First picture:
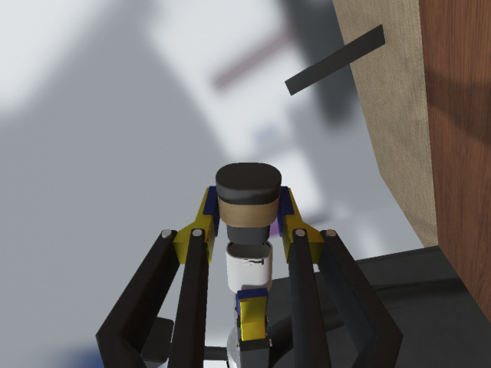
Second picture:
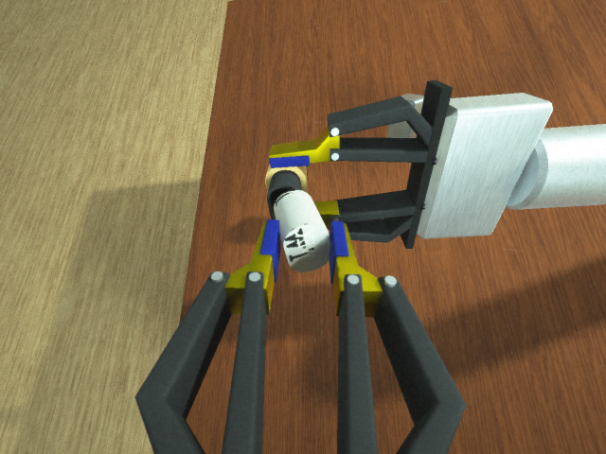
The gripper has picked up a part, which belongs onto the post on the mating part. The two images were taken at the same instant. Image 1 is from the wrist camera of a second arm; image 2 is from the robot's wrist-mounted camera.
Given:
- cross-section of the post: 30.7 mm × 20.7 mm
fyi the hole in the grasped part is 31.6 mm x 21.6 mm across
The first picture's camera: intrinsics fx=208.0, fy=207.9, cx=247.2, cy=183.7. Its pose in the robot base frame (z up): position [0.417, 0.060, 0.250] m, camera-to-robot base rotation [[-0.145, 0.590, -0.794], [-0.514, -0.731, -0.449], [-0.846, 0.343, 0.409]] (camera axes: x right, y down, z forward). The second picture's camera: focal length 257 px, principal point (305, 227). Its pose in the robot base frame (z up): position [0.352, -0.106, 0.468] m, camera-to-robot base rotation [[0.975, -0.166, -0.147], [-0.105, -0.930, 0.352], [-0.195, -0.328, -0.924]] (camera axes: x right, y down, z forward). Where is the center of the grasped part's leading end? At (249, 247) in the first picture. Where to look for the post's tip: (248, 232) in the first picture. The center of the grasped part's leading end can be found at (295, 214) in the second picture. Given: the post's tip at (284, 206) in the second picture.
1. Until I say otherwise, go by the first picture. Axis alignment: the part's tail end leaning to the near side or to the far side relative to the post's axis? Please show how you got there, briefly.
Leading end at (249, 247)
30 mm back along its center line: (249, 278)
If it were straight, that would be at (249, 270)
The difference has a component of 9.1 px to the near side
At about 1.19 px/mm, that's 9.1 / 1.19 = 7.6 mm
Its tail end leans asin(7.6 / 30) = 15° that way, so its leading end points to the far side
Final answer: near side
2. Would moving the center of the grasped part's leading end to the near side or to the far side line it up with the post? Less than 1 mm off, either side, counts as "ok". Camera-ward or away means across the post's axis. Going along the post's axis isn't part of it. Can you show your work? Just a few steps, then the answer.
The first picture: leading end at (249, 247), post at (248, 232)
The second picture: leading end at (295, 214), post at (284, 206)
Let g be the gap along the axis, d the offset away from the first picture's camera, and s the offset to the right in the first picture
s ≈ 0.7 mm
In the first picture it looks 10.4 mm out along the axis: 0.65 g - 0.76 d = 10.4
In the second picture it looks 7.0 mm across the axis (right is positive): -0.97 d + 0.25 s = 7.0
Solving: g = 7.8 mm, d = -7.0 mm
Final answer: far side
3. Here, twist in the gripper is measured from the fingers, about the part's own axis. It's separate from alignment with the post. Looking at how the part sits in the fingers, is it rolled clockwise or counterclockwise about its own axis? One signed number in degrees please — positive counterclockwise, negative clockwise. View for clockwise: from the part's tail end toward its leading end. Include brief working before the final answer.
Across its leading end, its midline runs from (226, 246) to (272, 248)
Square in the fingers, that would run from (225, 249) to (272, 245)
So it's rolled about 10° counterclockwise
Final answer: 10
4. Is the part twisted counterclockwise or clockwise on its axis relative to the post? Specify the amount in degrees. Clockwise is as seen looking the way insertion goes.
5 degrees counterclockwise
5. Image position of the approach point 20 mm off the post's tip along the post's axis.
(248, 249)
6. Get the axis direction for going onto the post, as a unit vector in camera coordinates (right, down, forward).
[0.00, -0.80, -0.60]
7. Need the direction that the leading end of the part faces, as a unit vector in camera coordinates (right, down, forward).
[-0.02, -0.93, -0.37]
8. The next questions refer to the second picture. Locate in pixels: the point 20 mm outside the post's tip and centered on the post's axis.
(282, 226)
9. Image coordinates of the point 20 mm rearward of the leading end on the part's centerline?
(302, 234)
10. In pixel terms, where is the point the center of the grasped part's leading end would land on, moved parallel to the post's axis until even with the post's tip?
(295, 206)
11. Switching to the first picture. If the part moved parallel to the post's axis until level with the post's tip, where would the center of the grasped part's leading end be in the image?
(249, 240)
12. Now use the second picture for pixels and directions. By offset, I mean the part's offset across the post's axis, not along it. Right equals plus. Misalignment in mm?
7.0 mm
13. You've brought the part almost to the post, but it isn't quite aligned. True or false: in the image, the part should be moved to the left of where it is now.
True
